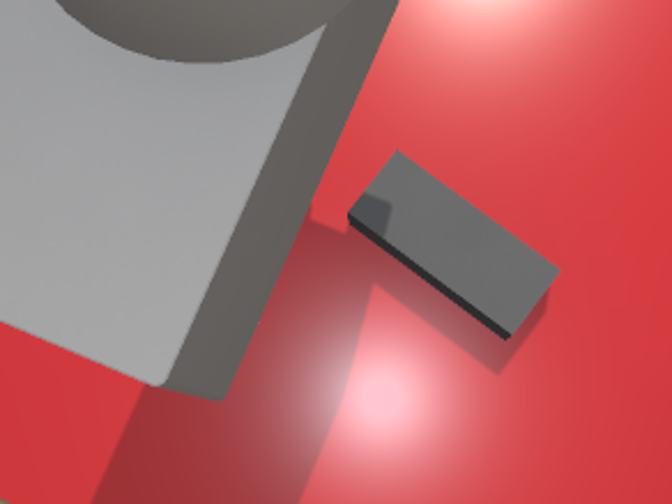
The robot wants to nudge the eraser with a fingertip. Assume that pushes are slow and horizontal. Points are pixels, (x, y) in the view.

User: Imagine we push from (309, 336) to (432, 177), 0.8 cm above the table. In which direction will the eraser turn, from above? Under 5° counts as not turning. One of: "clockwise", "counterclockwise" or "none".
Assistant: clockwise

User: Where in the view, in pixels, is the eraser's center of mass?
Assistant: (451, 246)

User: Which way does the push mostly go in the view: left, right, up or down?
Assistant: up
